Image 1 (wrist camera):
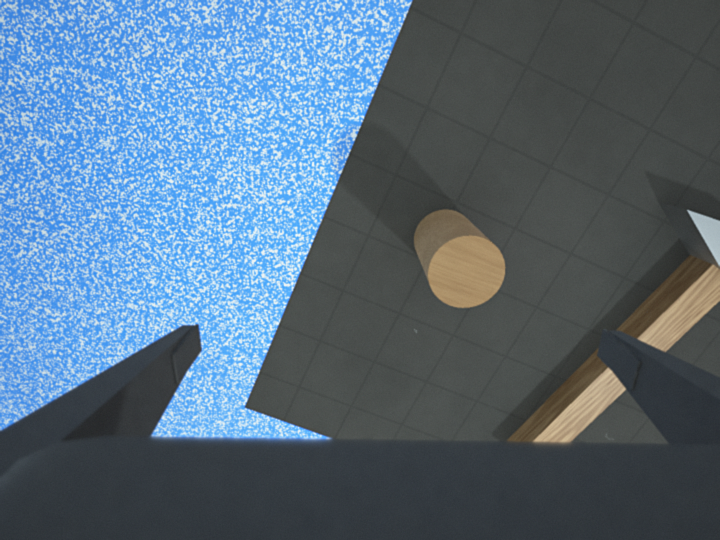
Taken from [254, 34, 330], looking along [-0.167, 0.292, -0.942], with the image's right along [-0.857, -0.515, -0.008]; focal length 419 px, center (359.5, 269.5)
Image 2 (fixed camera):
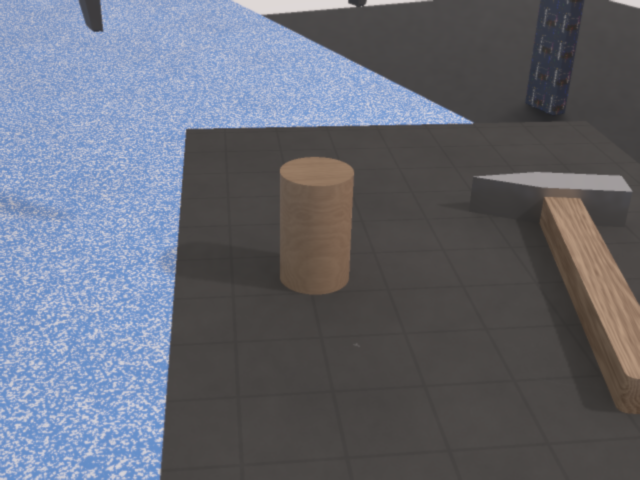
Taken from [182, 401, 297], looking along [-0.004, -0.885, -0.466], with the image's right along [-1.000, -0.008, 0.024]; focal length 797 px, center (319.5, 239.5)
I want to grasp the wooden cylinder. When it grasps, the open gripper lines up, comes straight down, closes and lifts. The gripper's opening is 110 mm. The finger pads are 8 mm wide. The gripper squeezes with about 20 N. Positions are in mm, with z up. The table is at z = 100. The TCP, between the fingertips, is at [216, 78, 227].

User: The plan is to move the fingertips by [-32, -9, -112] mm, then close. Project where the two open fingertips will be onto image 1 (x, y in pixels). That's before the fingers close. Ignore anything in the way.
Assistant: [339, 249] and [545, 251]

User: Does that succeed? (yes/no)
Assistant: yes

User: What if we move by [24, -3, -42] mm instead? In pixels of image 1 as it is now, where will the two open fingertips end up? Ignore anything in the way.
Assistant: [185, 243] and [492, 247]

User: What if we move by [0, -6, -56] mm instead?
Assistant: [257, 258] and [534, 261]
